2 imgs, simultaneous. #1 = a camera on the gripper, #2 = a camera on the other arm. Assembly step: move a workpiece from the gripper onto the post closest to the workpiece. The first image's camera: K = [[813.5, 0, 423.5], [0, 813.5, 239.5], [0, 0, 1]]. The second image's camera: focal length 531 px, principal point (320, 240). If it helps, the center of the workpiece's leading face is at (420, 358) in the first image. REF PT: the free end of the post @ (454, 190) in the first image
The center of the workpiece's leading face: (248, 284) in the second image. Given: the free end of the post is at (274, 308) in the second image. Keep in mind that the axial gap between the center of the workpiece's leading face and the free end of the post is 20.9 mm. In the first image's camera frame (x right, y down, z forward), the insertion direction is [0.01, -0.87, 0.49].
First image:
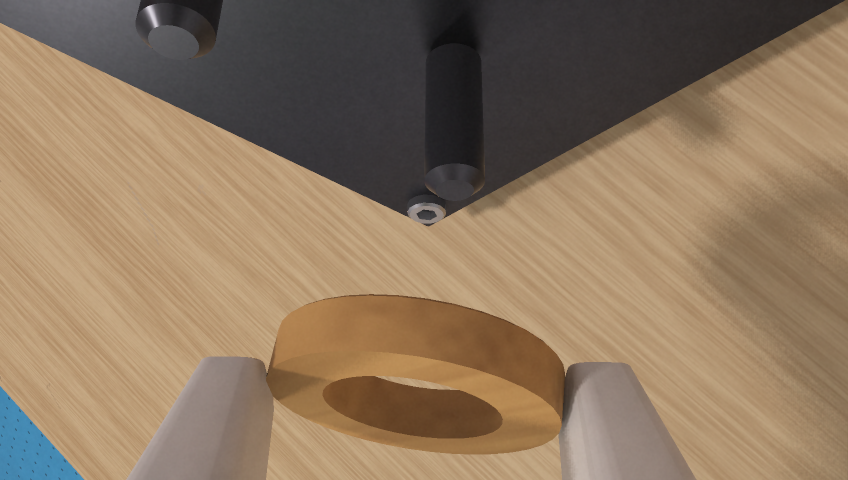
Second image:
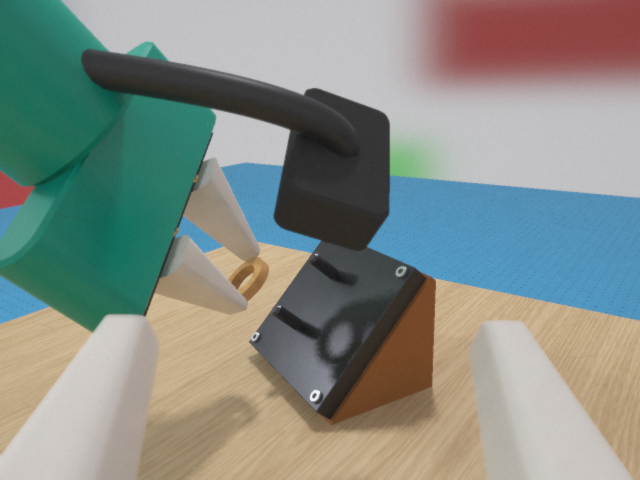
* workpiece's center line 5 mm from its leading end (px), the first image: (413, 403)
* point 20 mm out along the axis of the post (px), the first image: (456, 350)
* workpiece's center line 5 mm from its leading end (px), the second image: (242, 279)
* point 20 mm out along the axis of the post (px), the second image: (248, 291)
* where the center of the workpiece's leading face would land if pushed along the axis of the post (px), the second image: (275, 303)
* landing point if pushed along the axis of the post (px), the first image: (422, 189)

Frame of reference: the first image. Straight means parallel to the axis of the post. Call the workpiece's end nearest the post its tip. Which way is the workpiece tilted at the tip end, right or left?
Right

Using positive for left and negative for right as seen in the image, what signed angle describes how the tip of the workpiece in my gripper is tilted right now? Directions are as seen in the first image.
-8°

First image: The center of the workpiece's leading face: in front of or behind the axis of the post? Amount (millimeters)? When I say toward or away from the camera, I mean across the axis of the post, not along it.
in front, 0.2 mm
